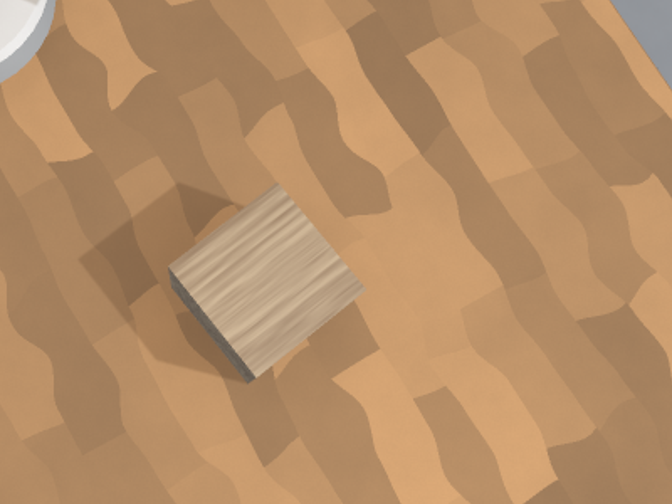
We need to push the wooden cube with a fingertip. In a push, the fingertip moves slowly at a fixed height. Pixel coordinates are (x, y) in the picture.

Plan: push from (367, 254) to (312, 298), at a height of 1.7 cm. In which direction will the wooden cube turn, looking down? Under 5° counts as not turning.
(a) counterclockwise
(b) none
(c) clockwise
c
